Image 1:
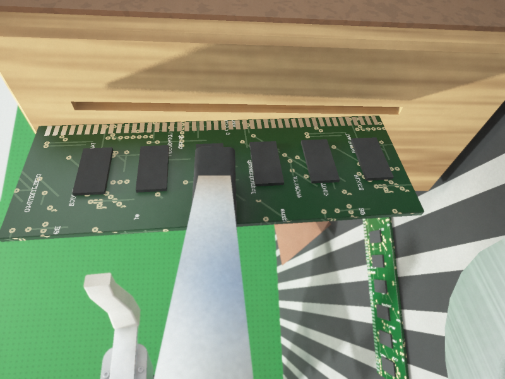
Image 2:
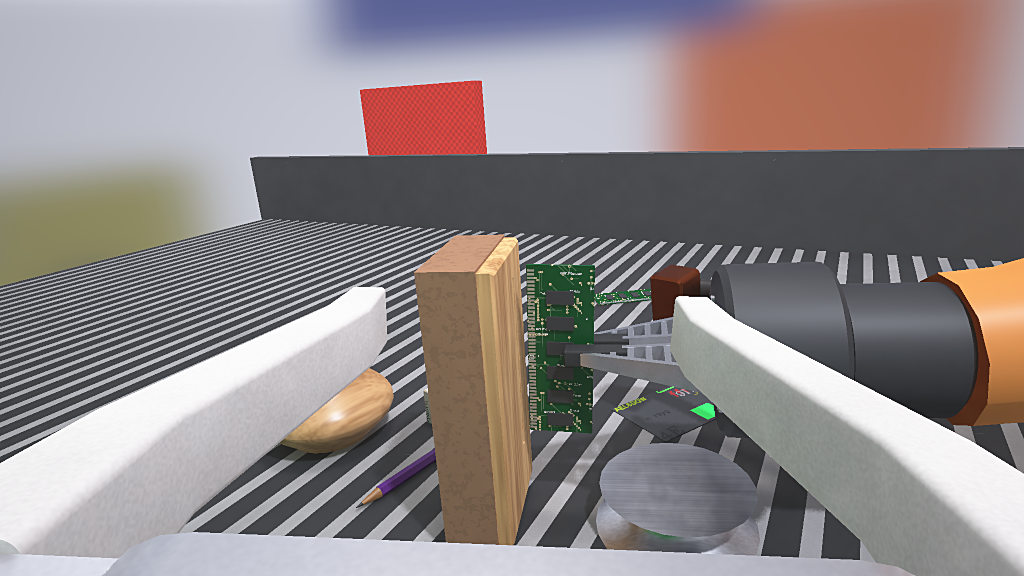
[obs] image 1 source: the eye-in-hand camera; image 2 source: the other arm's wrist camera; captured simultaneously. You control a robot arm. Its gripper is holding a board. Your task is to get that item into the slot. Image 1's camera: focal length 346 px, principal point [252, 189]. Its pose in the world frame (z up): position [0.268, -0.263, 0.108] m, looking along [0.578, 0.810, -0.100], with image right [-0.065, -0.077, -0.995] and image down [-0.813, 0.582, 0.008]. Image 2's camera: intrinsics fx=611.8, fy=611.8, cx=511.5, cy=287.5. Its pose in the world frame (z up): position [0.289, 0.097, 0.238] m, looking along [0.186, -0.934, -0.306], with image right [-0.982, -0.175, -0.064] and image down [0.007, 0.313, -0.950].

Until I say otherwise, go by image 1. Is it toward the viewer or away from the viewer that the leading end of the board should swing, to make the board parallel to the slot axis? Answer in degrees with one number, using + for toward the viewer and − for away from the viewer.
1
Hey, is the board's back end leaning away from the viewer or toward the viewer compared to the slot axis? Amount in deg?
1° toward
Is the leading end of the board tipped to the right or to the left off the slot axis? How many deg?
2° left
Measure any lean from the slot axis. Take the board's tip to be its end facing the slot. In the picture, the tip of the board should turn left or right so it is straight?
right
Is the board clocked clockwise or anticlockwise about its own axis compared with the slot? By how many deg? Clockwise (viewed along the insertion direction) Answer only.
1° anticlockwise
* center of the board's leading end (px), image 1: [217, 122]
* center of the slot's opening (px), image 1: [244, 108]
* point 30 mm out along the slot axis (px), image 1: [251, 192]
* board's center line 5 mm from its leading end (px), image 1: [218, 134]
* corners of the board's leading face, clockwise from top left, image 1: [48, 125], [371, 115], [369, 119], [50, 129]
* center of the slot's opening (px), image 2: [518, 363]
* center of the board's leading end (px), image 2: [528, 350]
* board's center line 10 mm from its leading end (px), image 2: [547, 351]
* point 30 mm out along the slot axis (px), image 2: [575, 364]
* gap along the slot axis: 5 mm
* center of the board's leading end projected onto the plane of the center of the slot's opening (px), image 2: [517, 350]
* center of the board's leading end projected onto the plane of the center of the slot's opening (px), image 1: [217, 108]
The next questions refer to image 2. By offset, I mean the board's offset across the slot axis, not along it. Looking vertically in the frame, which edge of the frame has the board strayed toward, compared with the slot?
The top edge
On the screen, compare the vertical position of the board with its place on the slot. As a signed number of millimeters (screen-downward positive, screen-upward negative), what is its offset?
-7 mm
